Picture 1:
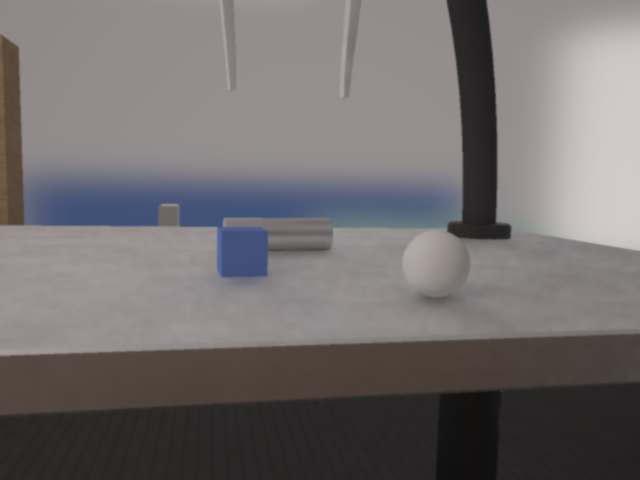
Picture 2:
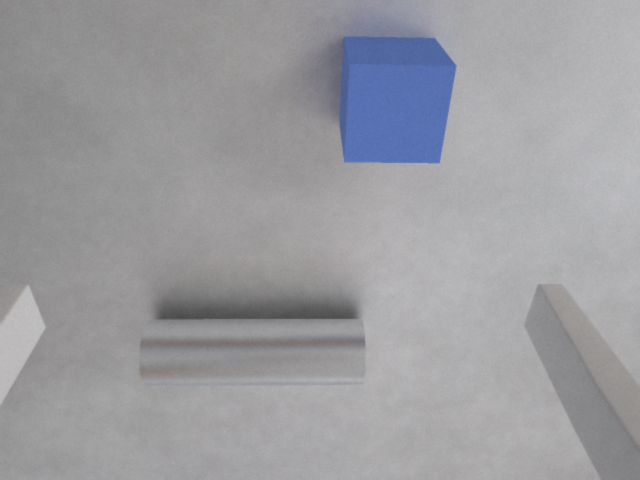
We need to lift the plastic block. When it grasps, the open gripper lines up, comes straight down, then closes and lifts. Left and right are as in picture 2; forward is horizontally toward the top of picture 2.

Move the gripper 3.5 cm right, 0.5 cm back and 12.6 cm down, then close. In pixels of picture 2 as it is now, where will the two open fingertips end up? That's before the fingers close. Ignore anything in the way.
(278, 85) and (501, 87)

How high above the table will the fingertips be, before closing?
1.5 cm

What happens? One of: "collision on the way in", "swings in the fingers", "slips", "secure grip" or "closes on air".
secure grip

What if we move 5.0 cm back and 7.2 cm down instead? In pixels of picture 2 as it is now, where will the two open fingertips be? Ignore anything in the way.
(173, 271) and (421, 271)

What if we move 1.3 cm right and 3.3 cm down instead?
(160, 204) and (537, 205)

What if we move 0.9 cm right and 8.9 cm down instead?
(189, 111) and (460, 113)

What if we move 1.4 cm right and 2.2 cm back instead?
(145, 390) and (573, 387)
